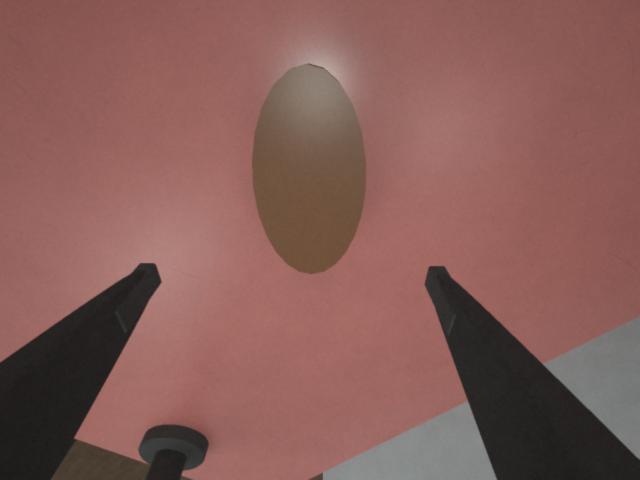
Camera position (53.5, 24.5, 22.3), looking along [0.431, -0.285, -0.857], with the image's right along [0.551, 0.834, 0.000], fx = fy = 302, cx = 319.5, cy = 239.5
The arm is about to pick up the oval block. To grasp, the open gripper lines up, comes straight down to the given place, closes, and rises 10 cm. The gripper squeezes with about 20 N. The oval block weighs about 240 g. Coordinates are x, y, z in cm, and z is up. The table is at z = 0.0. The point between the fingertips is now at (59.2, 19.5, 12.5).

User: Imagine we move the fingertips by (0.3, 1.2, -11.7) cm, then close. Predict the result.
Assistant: It's held firmly, and lifts cleanly.

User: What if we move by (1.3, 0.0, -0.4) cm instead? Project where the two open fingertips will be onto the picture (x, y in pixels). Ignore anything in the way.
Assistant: (187, 288) and (435, 290)

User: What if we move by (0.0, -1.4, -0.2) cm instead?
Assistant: (139, 284) and (393, 286)

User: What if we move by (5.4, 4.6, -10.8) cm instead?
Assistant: (324, 205) and (469, 207)

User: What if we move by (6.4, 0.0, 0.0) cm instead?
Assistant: (259, 358) and (477, 360)

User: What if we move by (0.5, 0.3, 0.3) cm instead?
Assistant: (170, 281) and (440, 284)

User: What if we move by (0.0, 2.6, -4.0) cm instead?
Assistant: (232, 200) and (450, 202)

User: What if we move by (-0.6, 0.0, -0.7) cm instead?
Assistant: (156, 253) and (415, 255)

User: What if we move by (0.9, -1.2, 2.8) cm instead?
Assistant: (120, 355) and (429, 357)
